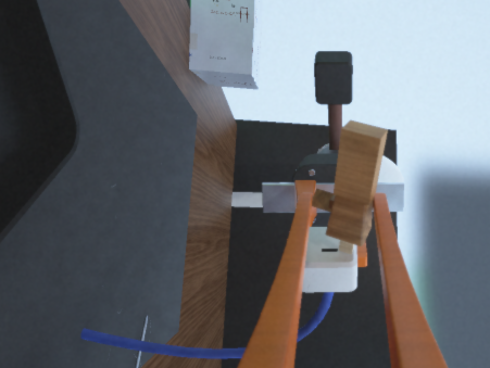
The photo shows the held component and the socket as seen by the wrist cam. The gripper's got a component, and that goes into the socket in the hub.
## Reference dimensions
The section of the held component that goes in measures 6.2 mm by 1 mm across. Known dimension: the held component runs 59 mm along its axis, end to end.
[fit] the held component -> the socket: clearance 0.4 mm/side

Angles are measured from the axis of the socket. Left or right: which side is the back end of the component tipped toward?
Right
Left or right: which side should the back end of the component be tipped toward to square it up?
Left
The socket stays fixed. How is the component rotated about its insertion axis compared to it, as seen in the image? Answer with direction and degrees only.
clockwise 20.1 degrees
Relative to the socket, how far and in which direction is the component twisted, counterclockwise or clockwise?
It's twisted 20.1° clockwise.
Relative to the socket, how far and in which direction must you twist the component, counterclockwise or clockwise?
Twist it 20.1° counterclockwise.
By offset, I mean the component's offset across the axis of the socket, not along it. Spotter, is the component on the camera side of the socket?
Yes
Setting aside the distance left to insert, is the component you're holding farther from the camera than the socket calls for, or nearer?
Nearer
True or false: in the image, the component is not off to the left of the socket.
True
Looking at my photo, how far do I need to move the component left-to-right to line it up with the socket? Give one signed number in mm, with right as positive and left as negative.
-7.0 mm
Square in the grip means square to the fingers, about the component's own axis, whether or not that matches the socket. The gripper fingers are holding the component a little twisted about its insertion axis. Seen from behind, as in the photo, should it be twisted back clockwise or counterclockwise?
Counterclockwise
